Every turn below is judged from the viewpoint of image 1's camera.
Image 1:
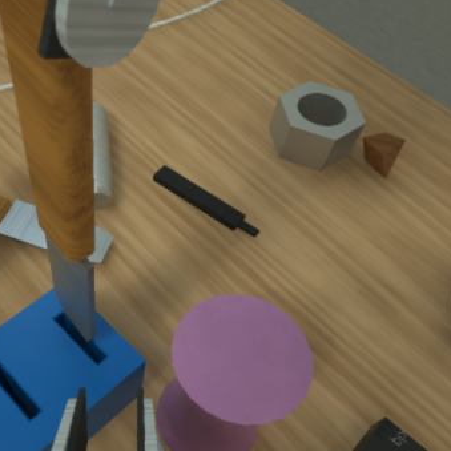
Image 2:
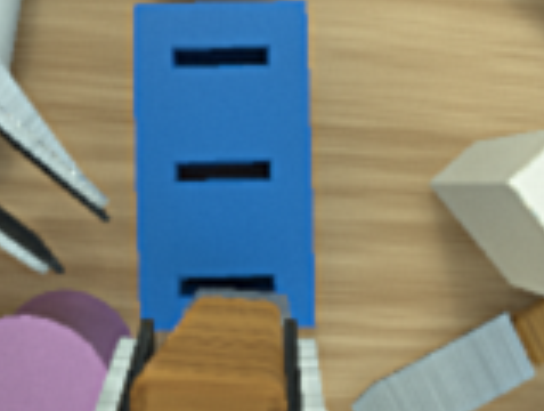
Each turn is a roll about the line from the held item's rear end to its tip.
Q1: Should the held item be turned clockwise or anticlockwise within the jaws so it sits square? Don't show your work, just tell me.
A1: anticlockwise
